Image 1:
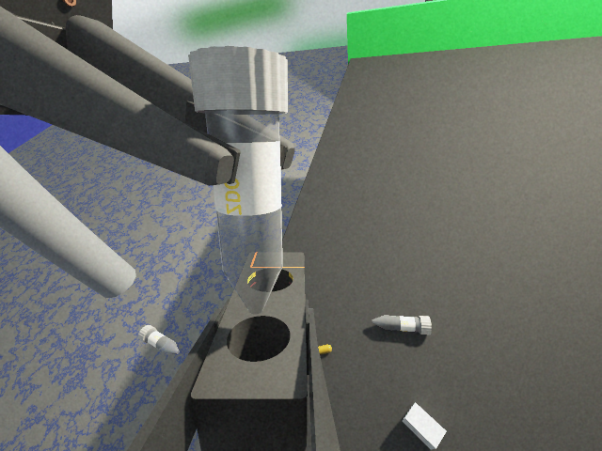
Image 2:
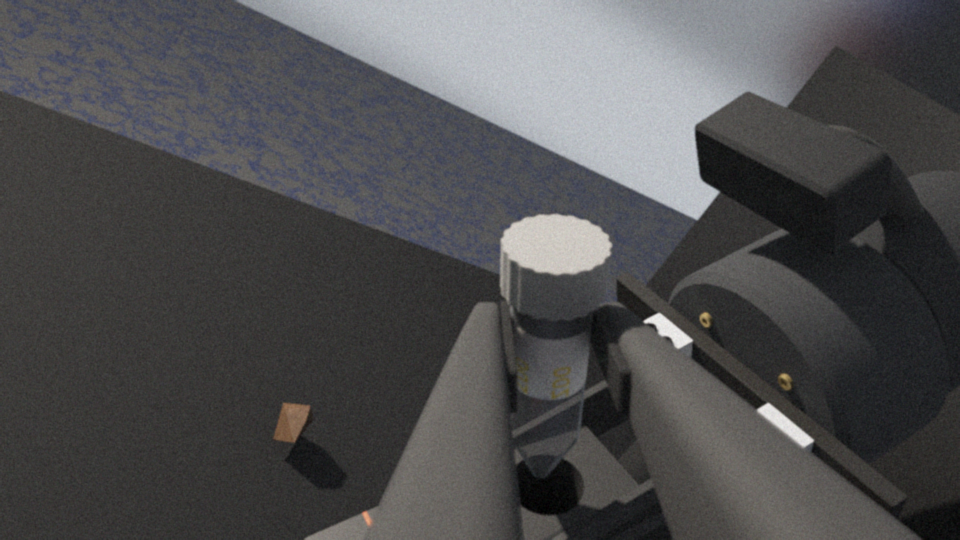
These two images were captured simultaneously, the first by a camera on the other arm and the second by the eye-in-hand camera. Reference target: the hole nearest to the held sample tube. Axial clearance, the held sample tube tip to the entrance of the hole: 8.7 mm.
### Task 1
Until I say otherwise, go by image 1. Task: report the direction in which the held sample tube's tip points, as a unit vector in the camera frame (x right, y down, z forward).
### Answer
[0.00, 0.94, 0.34]
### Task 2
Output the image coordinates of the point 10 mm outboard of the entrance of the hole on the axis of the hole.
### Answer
[257, 312]
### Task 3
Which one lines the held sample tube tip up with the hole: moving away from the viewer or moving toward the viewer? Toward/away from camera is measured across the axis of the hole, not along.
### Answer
toward
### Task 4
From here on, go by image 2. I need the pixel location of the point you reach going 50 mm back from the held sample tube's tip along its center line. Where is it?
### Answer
[549, 336]
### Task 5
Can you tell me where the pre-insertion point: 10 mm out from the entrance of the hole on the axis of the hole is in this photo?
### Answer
[548, 460]
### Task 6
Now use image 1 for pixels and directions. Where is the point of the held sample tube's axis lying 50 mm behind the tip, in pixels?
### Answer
[246, 167]
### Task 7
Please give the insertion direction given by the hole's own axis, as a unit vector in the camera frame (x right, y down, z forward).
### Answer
[0.00, 0.94, 0.34]
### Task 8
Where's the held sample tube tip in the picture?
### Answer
[256, 309]
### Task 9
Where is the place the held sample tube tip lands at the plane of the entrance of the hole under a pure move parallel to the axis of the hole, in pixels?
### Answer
[257, 329]
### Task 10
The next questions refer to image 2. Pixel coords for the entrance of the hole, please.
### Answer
[546, 483]
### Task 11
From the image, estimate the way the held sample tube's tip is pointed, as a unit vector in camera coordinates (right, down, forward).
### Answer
[0.00, 0.82, 0.57]
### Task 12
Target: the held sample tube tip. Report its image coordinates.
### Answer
[540, 471]
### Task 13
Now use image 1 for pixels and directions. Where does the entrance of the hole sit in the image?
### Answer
[258, 336]
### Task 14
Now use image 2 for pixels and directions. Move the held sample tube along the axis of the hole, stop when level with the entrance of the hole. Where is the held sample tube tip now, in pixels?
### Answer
[538, 490]
